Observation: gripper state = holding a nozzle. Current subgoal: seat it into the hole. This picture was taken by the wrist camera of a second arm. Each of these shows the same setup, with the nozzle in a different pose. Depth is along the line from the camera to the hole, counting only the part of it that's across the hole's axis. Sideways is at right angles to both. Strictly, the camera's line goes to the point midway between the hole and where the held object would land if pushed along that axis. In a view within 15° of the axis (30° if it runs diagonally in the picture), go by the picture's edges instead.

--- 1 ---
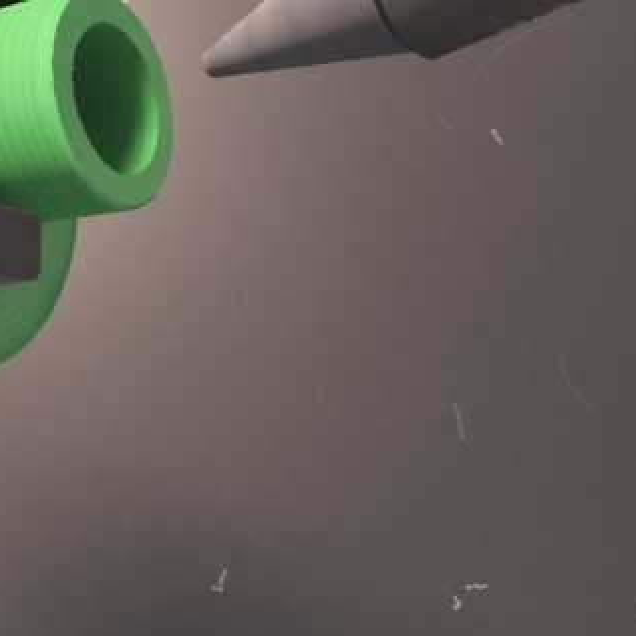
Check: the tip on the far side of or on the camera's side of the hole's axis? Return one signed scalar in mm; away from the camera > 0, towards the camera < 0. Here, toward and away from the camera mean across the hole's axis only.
2.2
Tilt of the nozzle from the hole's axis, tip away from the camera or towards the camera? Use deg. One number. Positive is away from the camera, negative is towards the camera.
6
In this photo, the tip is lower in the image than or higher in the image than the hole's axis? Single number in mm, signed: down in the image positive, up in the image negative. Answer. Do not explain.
-1.2
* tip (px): [210, 65]
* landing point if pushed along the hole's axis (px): [127, 83]

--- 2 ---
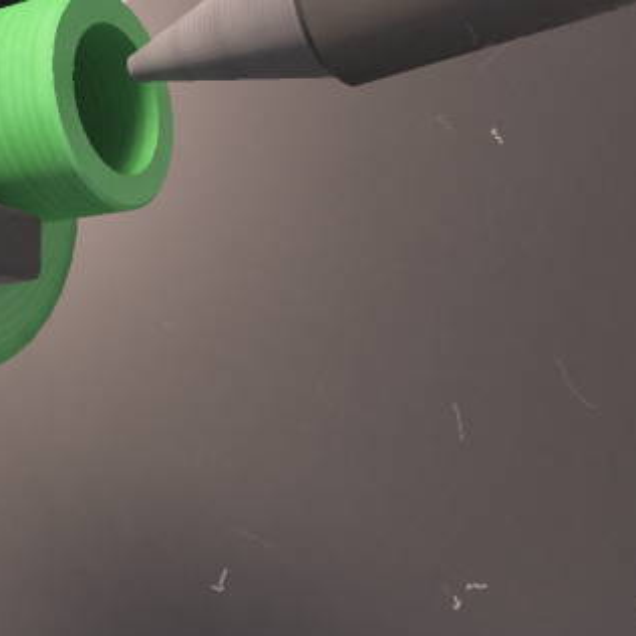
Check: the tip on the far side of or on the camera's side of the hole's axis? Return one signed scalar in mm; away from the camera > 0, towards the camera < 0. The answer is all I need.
-1.6
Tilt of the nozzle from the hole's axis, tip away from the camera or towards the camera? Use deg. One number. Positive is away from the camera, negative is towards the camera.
3
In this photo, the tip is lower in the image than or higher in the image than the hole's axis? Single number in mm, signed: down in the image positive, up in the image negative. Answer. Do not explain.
-2.3
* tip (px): [135, 69]
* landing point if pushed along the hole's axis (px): [102, 76]

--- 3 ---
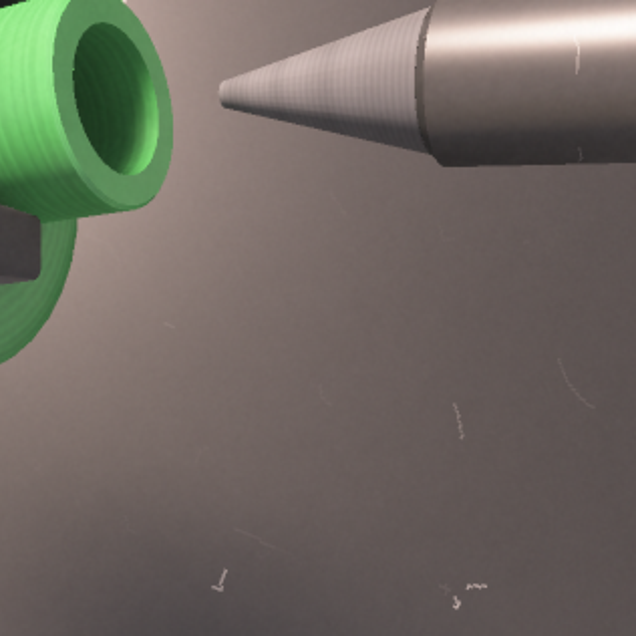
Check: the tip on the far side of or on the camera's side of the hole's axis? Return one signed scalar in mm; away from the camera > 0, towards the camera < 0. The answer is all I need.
0.8
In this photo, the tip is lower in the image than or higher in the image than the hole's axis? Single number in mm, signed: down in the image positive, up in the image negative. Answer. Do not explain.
1.3
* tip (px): [224, 94]
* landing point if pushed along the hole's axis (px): [126, 114]

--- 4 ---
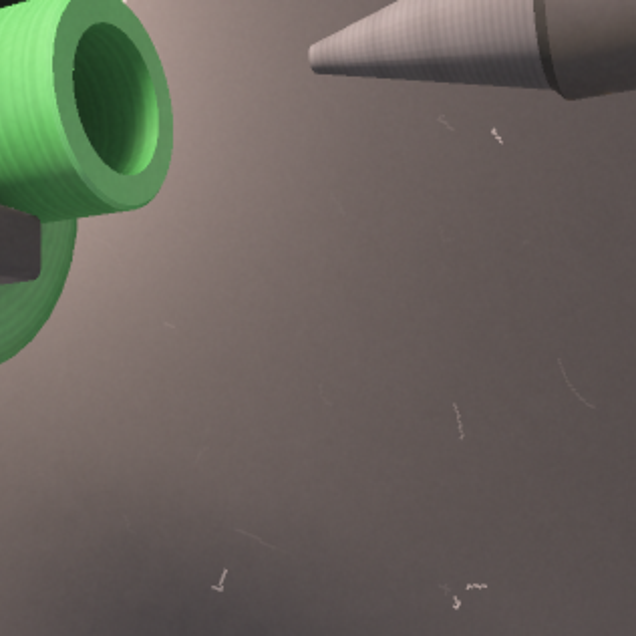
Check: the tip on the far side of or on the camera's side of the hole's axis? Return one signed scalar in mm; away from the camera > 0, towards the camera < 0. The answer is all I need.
0.0
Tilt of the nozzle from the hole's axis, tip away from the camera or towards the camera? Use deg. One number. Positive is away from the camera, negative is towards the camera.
0
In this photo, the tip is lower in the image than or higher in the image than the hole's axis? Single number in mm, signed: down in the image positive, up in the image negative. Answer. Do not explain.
0.0
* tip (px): [314, 59]
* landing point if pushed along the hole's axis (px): [118, 100]

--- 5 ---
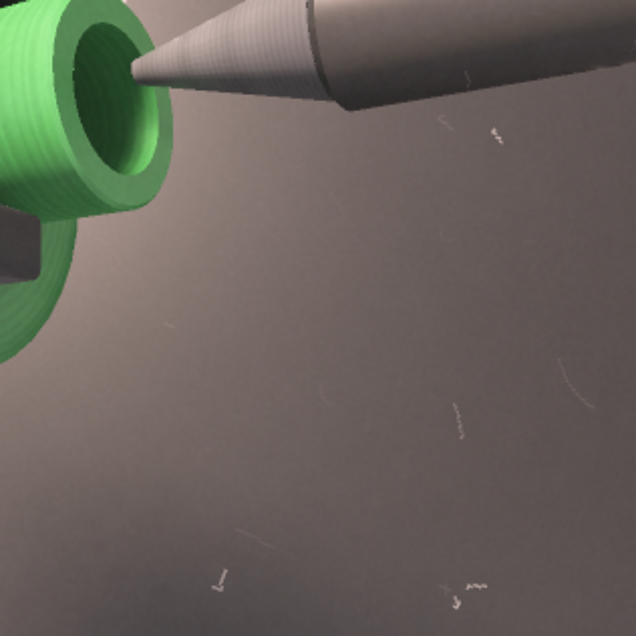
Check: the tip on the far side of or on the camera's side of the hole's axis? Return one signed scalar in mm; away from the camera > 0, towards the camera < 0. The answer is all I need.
3.7
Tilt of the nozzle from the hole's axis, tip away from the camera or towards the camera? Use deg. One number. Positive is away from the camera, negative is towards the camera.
-4
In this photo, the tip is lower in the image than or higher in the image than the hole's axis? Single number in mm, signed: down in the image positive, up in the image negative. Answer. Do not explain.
-2.0
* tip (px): [137, 72]
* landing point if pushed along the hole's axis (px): [133, 73]

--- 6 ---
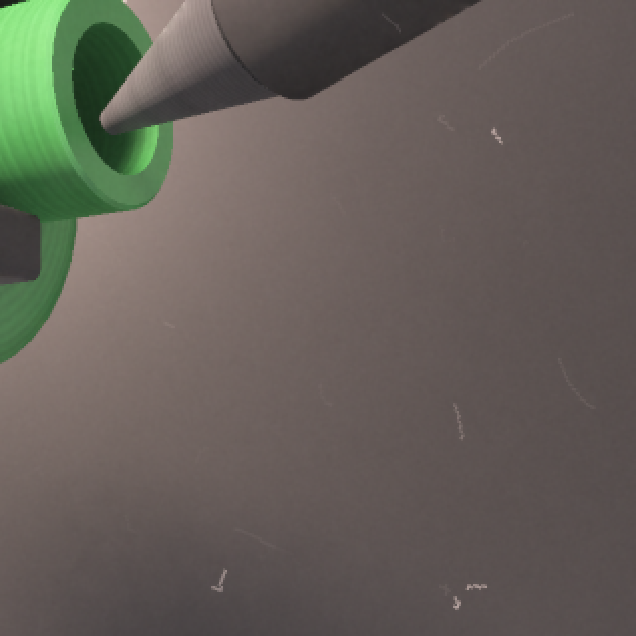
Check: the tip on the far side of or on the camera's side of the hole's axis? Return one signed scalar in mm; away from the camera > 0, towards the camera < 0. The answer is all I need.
-2.9
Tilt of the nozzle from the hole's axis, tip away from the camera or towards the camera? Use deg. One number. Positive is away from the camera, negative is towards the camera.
11
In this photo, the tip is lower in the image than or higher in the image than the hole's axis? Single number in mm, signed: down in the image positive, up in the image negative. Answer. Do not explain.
1.7
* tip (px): [110, 122]
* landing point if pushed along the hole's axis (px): [105, 123]

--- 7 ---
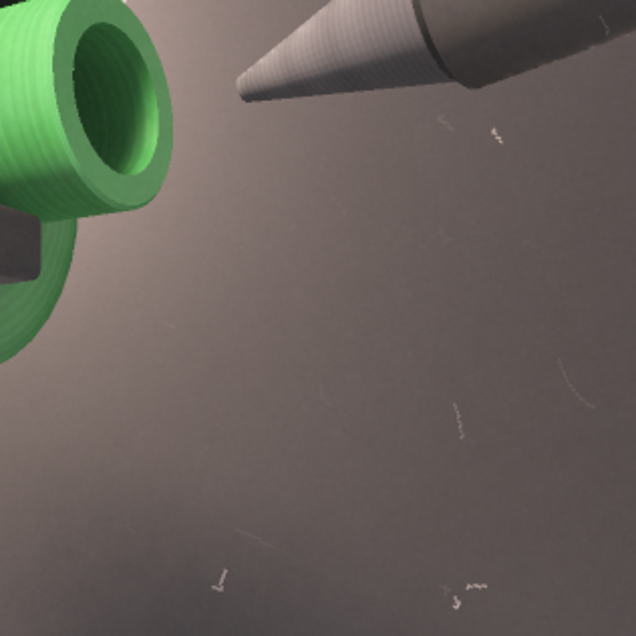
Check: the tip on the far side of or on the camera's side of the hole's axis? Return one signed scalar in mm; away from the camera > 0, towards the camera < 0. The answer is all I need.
0.9
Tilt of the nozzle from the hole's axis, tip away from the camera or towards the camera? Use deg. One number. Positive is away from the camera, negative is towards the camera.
6
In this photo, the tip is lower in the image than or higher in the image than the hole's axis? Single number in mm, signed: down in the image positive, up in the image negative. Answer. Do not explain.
1.2
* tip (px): [244, 89]
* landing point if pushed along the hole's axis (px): [126, 113]

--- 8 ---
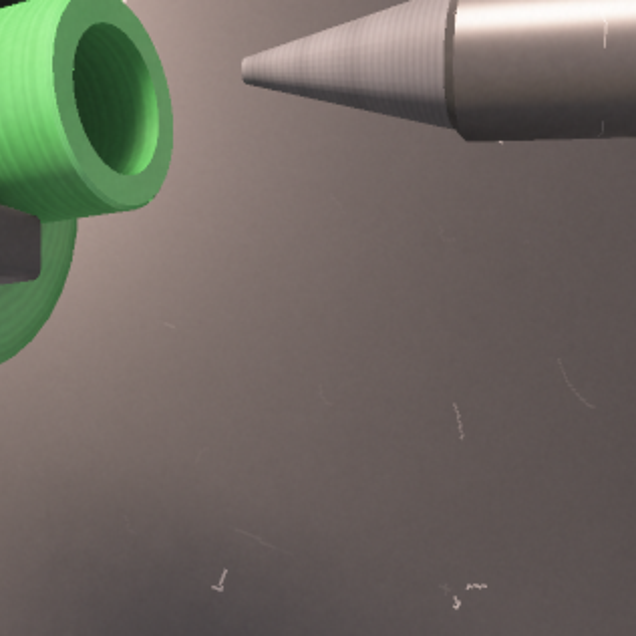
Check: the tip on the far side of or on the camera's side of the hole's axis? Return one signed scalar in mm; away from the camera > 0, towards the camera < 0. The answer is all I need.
4.2
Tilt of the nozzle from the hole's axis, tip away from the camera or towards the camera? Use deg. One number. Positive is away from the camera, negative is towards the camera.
-3
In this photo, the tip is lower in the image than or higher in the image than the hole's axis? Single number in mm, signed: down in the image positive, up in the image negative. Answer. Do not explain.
-0.2
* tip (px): [246, 71]
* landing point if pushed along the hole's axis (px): [140, 93]
